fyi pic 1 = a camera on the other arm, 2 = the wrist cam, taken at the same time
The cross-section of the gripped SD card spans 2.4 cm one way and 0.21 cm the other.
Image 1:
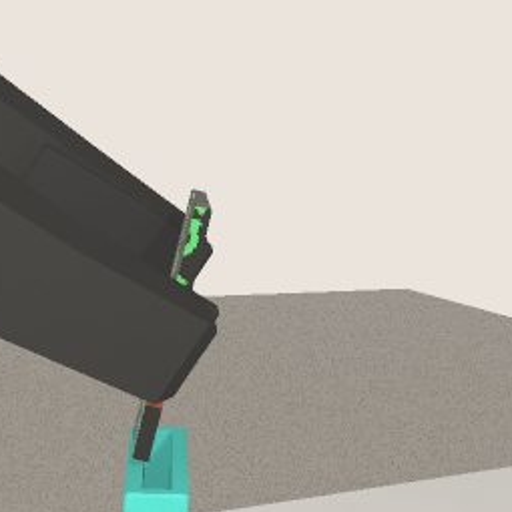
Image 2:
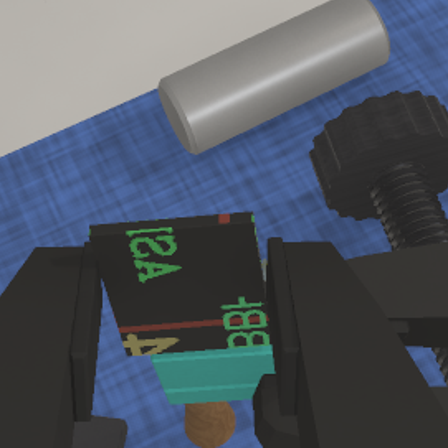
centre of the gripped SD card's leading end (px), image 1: (141, 435)
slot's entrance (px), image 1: (157, 457)
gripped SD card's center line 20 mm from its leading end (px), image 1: (178, 289)
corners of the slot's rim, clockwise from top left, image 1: (145, 429), (171, 430), (171, 489), (141, 488)
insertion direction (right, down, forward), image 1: [-0.04, 0.98, 0.19]
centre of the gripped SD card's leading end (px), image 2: (199, 345)
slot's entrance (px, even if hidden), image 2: (239, 333)
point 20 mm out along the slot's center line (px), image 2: (227, 283)
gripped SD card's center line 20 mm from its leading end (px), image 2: (182, 272)
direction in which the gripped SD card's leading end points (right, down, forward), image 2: [0.11, 0.73, 0.67]
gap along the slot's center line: 1 mm
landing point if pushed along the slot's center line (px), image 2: (200, 348)
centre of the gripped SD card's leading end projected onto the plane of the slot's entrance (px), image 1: (141, 442)

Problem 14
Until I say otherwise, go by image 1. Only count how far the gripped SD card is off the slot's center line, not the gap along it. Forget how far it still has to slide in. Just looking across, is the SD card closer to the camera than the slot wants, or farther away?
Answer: farther away

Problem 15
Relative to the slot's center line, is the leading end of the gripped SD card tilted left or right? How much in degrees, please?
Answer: 12° left

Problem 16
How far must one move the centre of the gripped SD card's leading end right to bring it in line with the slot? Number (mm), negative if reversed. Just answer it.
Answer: 2

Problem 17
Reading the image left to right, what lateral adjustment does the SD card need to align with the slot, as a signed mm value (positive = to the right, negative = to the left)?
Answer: +2 mm
